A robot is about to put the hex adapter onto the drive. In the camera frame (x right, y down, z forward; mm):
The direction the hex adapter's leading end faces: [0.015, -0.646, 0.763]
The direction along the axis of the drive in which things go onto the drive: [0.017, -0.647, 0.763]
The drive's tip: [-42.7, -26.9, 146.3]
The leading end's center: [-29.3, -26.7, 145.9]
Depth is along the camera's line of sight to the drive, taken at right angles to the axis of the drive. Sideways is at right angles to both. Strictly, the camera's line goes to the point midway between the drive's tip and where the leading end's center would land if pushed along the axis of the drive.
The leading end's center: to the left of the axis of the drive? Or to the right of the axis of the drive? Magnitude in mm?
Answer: 11.9 mm right

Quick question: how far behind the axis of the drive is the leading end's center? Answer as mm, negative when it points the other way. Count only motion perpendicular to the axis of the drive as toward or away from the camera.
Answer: -6.2

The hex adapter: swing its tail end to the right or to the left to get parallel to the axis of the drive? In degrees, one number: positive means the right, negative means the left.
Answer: 0
